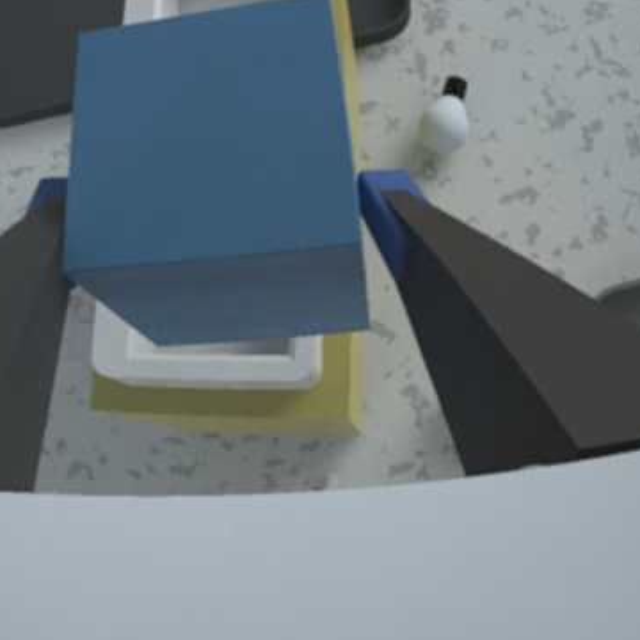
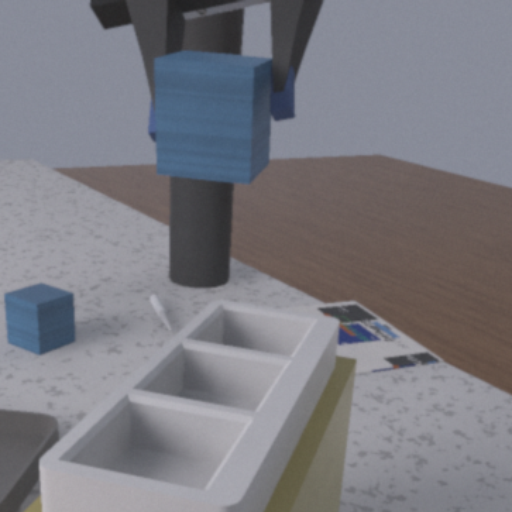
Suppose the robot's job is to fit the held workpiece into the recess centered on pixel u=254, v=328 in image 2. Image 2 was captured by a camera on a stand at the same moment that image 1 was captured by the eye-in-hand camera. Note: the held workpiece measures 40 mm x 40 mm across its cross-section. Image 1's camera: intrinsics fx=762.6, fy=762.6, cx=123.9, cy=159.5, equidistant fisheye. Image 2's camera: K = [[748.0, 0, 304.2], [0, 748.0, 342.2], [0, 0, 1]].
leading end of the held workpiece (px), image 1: (258, 239)
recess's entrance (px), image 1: (213, 276)
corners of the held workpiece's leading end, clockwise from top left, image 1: (160, 159), (351, 134), (370, 330), (157, 347)
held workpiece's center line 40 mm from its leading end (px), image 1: (212, 143)
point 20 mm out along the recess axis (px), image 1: (195, 258)
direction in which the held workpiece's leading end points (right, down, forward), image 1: [0.32, 0.44, 0.84]
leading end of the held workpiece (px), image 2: (215, 169)
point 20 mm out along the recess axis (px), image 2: (257, 286)
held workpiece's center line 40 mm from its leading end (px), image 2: (216, 73)
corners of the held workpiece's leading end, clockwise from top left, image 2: (156, 174), (185, 155), (269, 164), (249, 184)
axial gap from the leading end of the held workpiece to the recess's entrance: 67.7 mm
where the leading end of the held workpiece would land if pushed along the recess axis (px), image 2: (210, 312)
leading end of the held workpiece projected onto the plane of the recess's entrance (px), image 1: (299, 310)
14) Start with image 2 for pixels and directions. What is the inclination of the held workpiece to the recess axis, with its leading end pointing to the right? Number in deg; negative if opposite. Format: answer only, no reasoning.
1
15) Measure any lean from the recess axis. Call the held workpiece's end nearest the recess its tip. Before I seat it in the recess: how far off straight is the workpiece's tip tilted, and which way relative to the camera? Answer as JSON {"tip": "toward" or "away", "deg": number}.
{"tip": "away", "deg": 3}
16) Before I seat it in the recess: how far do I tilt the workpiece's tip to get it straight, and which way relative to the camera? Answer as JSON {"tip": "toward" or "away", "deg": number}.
{"tip": "toward", "deg": 3}
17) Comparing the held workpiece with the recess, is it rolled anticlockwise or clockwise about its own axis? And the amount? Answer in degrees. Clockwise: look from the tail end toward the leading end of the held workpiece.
anticlockwise, 4°
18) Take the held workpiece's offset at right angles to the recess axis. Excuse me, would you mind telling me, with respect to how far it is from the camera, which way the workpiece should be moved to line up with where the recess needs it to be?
Nearer the camera
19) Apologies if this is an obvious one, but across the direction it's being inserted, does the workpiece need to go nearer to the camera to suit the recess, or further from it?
nearer
